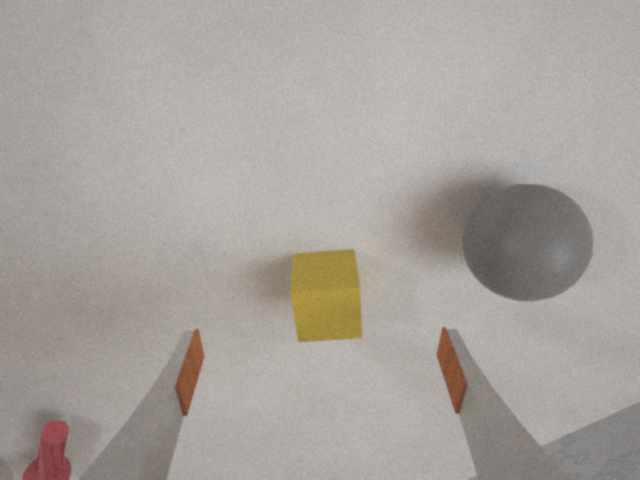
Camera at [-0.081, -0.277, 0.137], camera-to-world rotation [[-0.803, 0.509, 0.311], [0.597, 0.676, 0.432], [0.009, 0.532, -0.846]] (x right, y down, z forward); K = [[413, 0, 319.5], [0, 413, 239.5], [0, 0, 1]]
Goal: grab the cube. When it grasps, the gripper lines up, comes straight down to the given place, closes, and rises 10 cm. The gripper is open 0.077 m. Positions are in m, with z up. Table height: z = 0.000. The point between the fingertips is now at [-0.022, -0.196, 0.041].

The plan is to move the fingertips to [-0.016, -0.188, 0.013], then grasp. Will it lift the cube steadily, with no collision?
Yes
